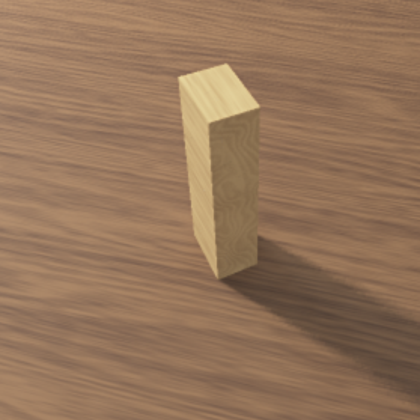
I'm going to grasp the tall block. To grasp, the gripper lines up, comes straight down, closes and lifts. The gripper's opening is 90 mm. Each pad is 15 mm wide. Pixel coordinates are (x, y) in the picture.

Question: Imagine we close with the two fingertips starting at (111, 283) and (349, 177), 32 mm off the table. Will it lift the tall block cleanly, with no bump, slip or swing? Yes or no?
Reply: Yes
